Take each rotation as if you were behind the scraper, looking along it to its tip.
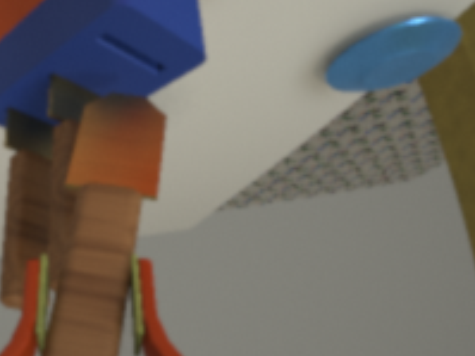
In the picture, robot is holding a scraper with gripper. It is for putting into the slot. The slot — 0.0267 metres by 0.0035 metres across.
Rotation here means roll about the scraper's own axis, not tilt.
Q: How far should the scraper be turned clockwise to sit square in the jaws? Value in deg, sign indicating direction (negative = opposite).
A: -1.2
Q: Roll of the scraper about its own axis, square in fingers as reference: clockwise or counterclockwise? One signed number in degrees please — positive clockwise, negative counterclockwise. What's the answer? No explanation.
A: +1.2
